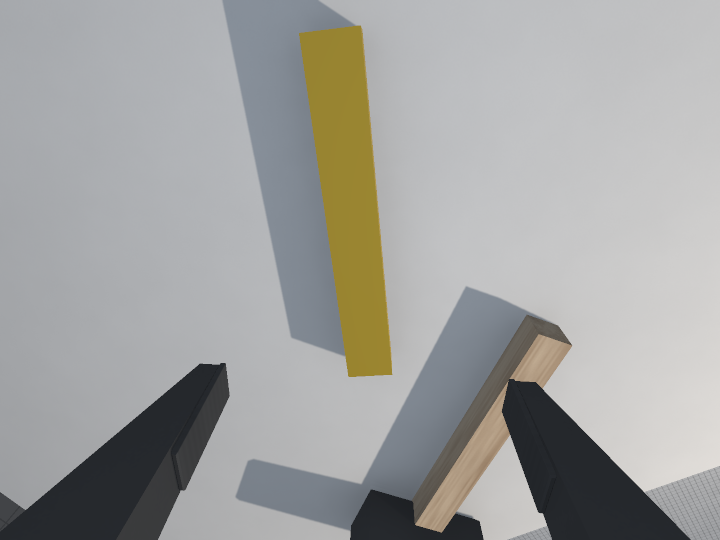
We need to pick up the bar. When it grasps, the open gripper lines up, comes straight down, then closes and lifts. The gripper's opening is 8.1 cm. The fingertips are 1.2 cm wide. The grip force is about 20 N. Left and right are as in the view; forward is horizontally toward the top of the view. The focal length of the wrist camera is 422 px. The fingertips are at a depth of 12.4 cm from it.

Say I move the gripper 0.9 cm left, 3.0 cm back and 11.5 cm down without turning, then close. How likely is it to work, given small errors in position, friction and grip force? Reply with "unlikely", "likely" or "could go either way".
could go either way
